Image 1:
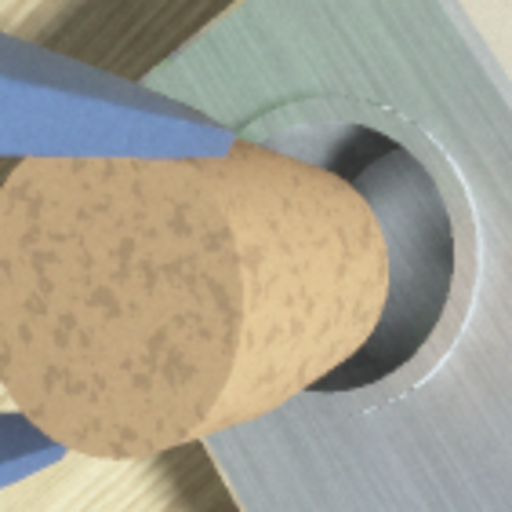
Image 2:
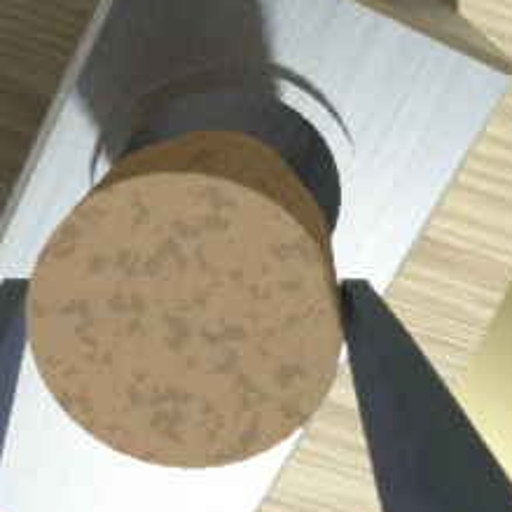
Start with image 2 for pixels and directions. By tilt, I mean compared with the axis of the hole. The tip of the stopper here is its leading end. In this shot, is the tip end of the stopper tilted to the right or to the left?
It's tilted to the right.
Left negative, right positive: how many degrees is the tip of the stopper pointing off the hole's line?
7°
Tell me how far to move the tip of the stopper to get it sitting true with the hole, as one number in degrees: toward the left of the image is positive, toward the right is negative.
7°
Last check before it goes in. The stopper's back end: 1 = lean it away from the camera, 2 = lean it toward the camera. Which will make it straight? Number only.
1
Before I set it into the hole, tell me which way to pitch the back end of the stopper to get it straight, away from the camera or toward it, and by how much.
Away from the camera by 4°
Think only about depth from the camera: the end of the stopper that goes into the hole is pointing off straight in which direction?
Away from the camera
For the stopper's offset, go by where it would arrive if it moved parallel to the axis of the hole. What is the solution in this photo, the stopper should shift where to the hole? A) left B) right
B
